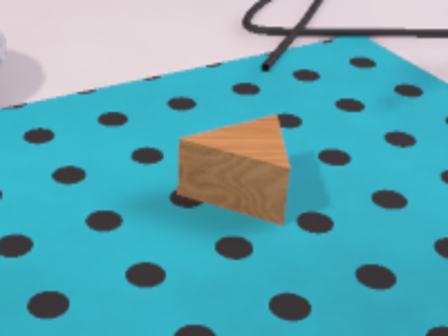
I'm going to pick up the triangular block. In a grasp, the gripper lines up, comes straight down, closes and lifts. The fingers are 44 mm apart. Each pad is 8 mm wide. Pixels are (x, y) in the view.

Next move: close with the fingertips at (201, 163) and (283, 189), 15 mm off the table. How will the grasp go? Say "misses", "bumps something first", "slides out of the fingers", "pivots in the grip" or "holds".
bumps something first
